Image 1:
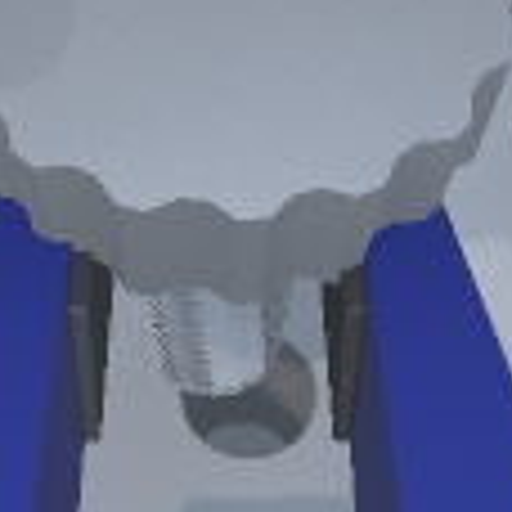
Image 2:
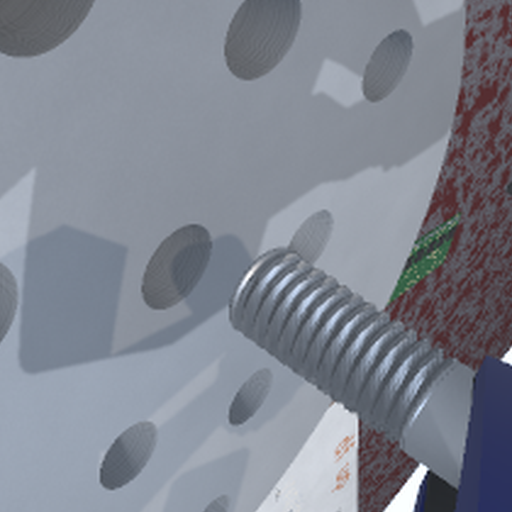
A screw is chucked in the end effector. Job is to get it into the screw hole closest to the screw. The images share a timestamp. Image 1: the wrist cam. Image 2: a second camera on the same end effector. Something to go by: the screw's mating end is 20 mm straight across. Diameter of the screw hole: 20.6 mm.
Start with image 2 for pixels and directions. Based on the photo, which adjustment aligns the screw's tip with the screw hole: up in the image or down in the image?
Down

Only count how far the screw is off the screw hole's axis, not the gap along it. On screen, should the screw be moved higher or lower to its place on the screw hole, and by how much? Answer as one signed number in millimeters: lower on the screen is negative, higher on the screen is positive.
-6.2 mm

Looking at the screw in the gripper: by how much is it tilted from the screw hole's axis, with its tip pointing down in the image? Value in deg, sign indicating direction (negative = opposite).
-1.3
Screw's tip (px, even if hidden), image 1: [210, 329]
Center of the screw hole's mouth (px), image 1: [248, 393]
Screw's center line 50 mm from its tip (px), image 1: [215, 163]
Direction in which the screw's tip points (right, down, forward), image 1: [-0.02, 0.50, 0.86]
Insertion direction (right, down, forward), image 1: [0.00, 0.52, 0.86]
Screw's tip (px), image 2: [261, 287]
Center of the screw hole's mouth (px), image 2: [177, 267]
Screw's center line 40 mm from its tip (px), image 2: [419, 398]
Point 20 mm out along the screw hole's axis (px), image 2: [243, 313]
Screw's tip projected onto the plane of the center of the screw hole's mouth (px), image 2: [191, 242]
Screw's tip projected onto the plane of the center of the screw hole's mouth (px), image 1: [211, 377]

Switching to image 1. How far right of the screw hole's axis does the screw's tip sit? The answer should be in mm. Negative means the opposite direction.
-5.8
